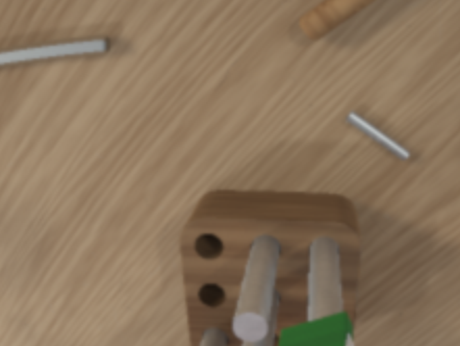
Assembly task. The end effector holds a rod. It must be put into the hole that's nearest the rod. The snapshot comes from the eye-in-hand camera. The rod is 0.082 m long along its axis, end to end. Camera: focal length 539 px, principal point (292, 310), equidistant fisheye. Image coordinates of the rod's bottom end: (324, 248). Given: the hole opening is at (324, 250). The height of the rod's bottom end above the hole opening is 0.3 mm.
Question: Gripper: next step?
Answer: Shift the rod 1.0 mm away from the camera. Then guide it straight in.
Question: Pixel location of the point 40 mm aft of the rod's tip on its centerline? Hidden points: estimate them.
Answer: (325, 299)
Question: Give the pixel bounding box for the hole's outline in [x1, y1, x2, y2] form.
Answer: [308, 237, 339, 264]
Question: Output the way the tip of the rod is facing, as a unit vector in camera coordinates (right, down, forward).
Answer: [0.04, -0.54, 0.84]
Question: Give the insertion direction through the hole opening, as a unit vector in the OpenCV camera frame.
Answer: [0.05, -0.55, 0.83]
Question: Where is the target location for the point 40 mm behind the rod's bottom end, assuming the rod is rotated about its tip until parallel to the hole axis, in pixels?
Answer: (324, 300)
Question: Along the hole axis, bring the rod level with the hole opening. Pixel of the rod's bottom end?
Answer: (324, 248)
